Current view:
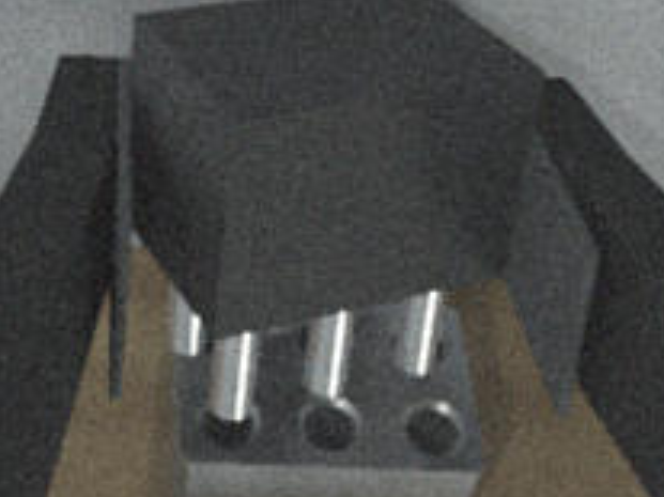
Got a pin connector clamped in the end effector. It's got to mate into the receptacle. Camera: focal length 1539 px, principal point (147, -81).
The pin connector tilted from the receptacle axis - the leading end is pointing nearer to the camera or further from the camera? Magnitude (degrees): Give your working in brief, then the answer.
If it were straight, the pin connector would be seen about 36° from end-on
It's seen about 53° from end-on
Its rear end leans 53 - 36 = 17° further from the camera, so its leading end points nearer to the camera
Answer: 17 degrees nearer

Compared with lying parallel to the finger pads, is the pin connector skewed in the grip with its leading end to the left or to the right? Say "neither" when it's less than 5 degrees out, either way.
neither

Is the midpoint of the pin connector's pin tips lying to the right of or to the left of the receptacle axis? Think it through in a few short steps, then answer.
Leading end at (299, 351), receptacle at (326, 380)
Gap along the axis ≈ 4.7 mm
Pushed straight in, it lands at (294, 375)
Its miss has a component of 32.7 px to the left
Scale that way ≈ 8.47 px/mm
Offset = 32.7 / 8.47 = 3.9 mm
Answer: Left

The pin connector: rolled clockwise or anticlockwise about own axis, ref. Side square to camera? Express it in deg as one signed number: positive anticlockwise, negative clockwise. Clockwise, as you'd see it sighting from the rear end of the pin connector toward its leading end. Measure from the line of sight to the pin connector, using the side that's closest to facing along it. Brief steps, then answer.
Across its leading end, its midline runs from (194, 376) to (397, 328)
Square to the camera, that would run from (184, 334) to (415, 369)
So it's rolled about 33° anticlockwise
Answer: +33

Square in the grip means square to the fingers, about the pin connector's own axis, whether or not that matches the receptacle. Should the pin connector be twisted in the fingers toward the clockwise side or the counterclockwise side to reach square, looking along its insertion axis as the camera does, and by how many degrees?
the clockwise side, 22 degrees

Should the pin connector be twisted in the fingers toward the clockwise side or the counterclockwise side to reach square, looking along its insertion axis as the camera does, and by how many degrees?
the clockwise side, 22 degrees

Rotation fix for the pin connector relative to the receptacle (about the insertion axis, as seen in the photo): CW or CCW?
CW
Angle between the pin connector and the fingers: 90 degrees
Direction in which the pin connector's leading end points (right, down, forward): [-0.06, 0.93, 0.37]
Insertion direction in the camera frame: [-0.06, 0.77, 0.63]
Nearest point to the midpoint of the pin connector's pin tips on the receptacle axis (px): (332, 356)
